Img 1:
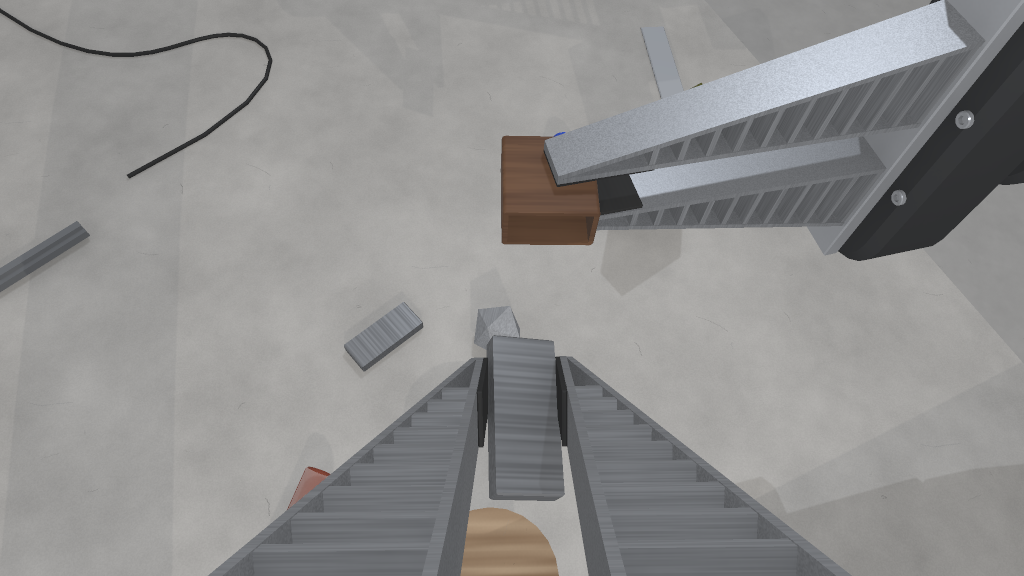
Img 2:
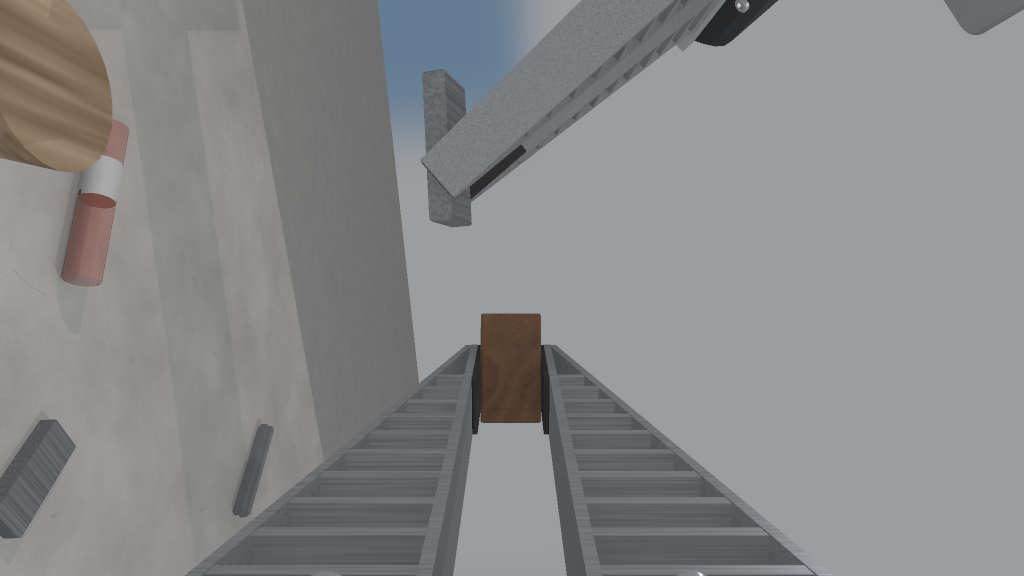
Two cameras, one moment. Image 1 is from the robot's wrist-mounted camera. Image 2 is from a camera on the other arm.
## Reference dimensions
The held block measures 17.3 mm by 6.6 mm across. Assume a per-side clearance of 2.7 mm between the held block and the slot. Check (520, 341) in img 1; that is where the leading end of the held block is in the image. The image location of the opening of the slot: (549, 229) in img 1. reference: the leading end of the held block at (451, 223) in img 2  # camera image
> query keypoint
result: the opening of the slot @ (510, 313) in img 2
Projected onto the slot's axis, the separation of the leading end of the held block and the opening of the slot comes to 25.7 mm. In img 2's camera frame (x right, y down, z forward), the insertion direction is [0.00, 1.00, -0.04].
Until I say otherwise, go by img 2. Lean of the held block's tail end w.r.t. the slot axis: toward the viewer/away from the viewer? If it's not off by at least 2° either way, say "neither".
neither
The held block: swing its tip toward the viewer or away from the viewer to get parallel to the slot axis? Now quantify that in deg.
1° toward
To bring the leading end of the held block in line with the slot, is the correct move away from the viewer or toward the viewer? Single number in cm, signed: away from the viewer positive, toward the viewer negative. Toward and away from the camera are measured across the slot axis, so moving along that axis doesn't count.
-0.86
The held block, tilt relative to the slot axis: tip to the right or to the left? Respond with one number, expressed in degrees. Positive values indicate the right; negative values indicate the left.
3
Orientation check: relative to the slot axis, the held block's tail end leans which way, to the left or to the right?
left
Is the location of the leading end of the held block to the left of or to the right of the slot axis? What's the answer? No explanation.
left
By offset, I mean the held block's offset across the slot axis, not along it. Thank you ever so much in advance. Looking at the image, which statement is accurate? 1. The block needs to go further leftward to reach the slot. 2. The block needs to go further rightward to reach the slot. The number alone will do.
2
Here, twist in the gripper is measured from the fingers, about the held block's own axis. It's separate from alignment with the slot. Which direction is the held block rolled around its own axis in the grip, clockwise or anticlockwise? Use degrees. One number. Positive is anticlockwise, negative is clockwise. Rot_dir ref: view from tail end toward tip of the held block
-18
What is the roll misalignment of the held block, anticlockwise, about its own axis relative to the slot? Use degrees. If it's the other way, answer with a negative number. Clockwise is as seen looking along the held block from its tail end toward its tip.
-15
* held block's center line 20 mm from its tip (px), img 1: (523, 412)
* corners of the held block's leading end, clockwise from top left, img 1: (493, 335), (551, 340), (544, 348), (488, 343)
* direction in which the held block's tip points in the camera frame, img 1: [-0.03, -0.88, 0.48]
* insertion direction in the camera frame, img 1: [-0.02, -0.85, 0.52]
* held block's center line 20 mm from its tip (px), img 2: (447, 154)
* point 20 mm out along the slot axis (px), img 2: (510, 240)
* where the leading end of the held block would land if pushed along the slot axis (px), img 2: (451, 313)
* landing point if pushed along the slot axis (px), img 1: (518, 263)
